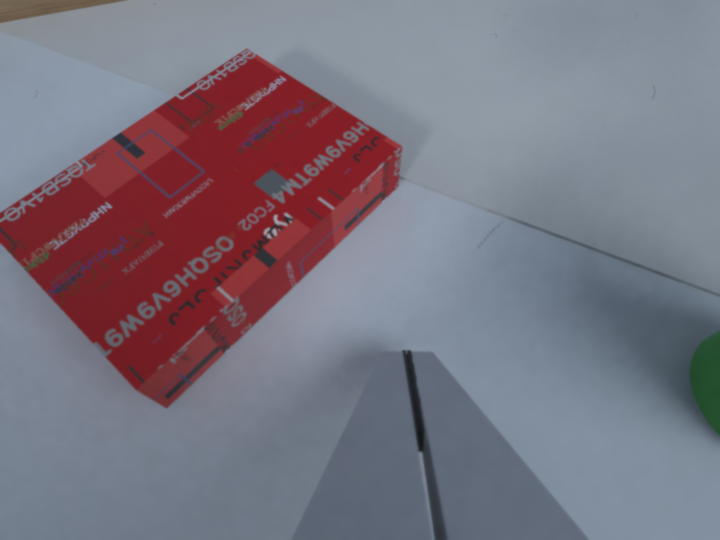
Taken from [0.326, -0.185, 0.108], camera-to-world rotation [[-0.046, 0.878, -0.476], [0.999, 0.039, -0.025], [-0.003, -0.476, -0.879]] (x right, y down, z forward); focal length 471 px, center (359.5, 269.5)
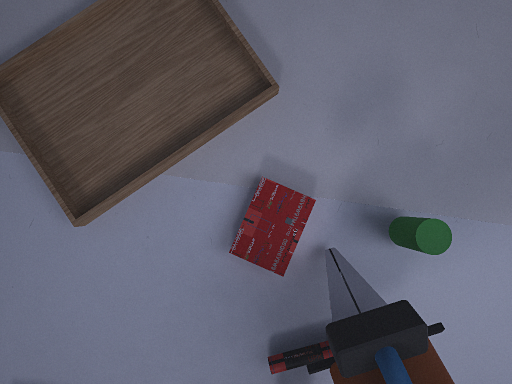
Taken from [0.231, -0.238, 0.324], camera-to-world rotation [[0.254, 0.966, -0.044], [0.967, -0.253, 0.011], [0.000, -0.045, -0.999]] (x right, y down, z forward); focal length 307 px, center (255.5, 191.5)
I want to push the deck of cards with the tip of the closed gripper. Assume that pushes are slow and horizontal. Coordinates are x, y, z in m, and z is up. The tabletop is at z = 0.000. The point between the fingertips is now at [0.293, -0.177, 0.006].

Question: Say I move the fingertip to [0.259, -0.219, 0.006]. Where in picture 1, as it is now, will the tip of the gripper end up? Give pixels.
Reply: [242, 225]

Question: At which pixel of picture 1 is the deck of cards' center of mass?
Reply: [212, 203]

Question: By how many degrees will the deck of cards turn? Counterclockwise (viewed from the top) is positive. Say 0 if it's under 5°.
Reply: 0
